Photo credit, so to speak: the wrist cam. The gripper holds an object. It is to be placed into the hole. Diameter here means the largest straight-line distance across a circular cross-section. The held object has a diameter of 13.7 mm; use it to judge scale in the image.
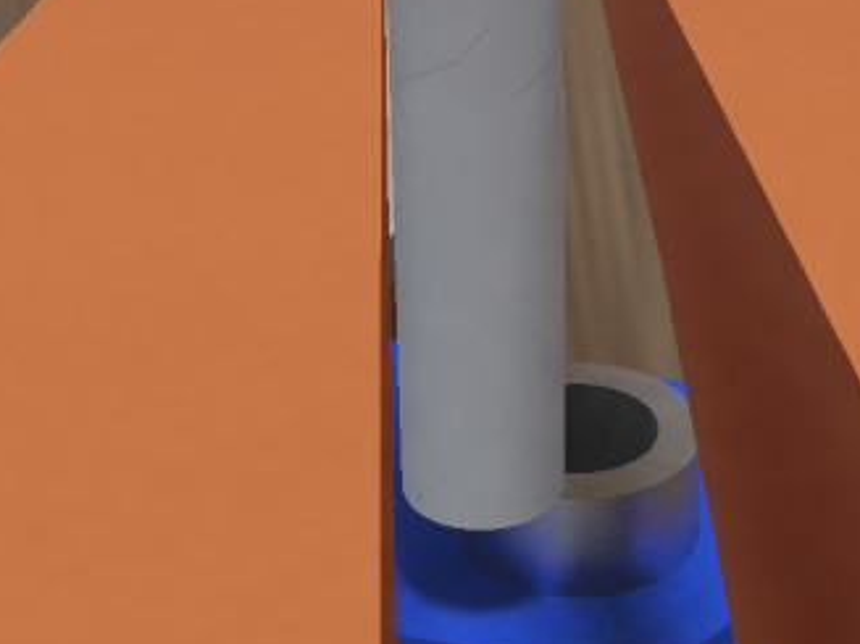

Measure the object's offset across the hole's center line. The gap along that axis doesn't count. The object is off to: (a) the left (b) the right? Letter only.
a
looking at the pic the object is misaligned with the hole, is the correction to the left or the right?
to the right
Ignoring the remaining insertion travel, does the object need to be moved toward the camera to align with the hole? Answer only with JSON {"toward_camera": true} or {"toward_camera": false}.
{"toward_camera": false}
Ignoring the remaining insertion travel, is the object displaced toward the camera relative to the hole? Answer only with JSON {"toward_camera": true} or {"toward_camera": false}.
{"toward_camera": true}
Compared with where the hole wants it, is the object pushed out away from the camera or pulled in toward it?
Pulled in
